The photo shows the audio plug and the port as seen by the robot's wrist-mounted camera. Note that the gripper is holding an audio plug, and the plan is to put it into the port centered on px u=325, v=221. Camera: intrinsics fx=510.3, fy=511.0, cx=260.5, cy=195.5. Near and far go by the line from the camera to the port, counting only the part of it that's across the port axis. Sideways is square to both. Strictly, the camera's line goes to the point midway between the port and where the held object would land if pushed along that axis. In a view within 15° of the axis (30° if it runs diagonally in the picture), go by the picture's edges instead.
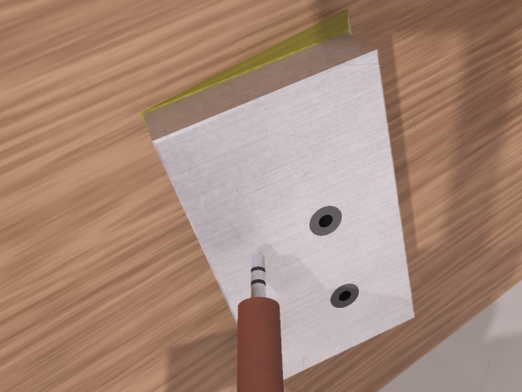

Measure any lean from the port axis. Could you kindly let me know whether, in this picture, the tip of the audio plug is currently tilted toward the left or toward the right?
The tip is tilted toward the right.
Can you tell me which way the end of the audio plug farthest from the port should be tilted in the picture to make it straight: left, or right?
Right
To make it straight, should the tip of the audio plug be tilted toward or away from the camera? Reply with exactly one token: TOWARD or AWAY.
AWAY
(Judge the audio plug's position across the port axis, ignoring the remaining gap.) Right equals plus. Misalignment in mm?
-19 mm
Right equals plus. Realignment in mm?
19 mm
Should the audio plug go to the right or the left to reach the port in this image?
The right
